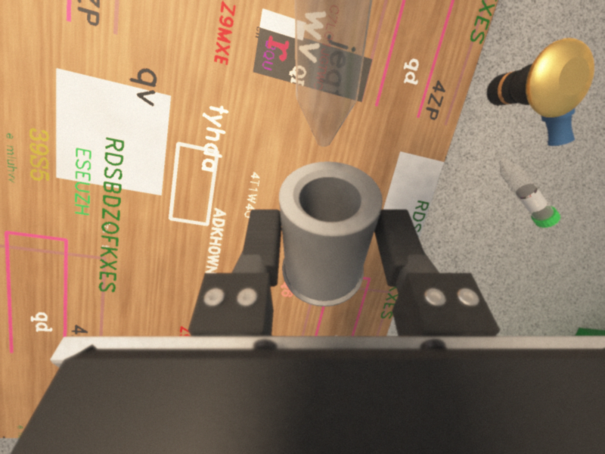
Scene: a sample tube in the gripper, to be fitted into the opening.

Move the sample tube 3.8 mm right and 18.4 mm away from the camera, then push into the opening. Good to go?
Not yet. That move goes the wrong way. Shift the sample tube 3.8 mm right and 18.4 mm towards the camera. Then push it straight in.
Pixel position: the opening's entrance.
x=330, y=194
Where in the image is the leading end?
x=323, y=142
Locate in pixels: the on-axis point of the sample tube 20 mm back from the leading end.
x=327, y=86
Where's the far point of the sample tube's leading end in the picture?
x=324, y=138
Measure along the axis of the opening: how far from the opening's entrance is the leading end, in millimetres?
7.0 mm
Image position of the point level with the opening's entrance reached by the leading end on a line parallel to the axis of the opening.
x=322, y=158
